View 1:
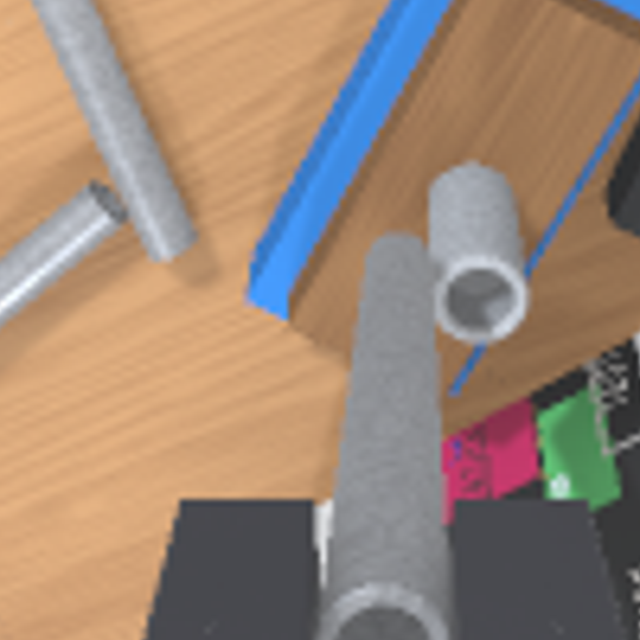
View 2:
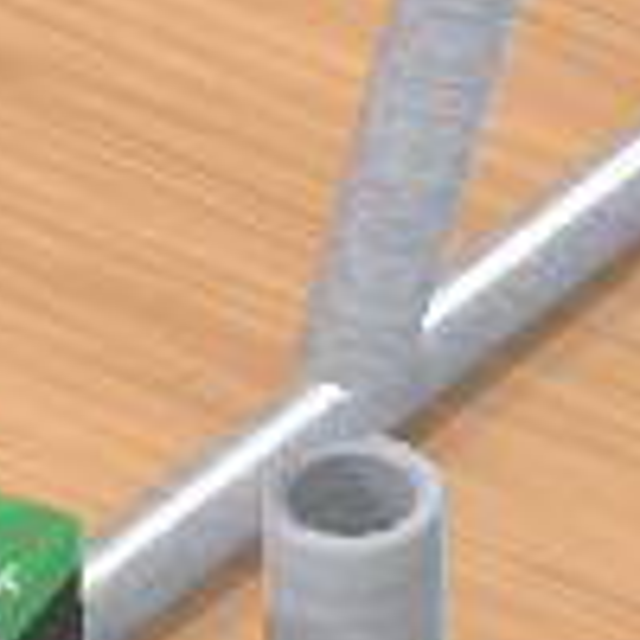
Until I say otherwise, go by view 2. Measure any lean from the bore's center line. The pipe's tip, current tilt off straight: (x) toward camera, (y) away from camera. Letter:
x
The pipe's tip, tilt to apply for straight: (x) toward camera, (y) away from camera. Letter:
y
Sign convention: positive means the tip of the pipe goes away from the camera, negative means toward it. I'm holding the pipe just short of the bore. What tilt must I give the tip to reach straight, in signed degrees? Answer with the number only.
9
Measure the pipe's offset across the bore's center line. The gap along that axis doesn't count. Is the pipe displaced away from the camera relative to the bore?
Yes
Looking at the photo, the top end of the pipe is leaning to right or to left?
right
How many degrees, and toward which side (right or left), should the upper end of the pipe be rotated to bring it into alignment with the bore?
14° to the left
